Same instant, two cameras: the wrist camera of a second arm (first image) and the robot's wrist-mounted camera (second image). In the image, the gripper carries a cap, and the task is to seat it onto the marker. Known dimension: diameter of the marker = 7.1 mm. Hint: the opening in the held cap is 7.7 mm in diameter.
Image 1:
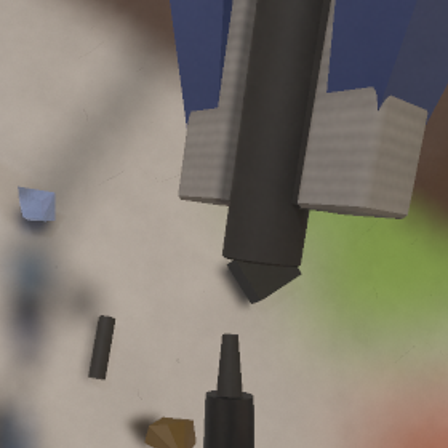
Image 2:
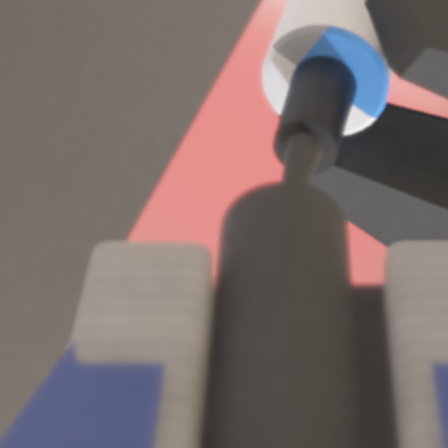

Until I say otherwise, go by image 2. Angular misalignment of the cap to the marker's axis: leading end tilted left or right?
Left
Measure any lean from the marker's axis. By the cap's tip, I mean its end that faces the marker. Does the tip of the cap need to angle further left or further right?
Further right
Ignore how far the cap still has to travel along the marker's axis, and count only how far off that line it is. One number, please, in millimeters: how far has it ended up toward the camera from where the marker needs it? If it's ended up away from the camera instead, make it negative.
+4.4 mm
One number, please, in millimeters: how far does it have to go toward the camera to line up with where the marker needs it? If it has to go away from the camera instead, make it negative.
-4.4 mm
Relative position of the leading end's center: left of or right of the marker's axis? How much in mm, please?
Right, 0.4 mm
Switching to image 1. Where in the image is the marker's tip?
[230, 334]
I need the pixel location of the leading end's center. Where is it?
[260, 261]
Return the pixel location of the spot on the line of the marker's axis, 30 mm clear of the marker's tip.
[233, 111]
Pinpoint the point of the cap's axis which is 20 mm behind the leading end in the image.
[282, 110]
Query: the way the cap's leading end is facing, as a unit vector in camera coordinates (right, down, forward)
[-0.10, 0.98, 0.15]
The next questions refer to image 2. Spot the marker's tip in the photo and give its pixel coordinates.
[289, 198]
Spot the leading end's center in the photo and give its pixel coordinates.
[284, 231]
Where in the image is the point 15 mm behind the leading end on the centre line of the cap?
[282, 368]
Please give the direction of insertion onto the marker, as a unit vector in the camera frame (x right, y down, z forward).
[0.17, -0.45, 0.88]
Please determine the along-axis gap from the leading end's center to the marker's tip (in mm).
9.9 mm
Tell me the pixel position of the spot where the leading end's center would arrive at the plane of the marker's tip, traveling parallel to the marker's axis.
[305, 161]
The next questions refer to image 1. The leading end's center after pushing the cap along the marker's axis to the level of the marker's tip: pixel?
[259, 334]
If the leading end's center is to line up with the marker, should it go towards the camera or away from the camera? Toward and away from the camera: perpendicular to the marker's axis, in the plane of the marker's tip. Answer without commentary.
Towards
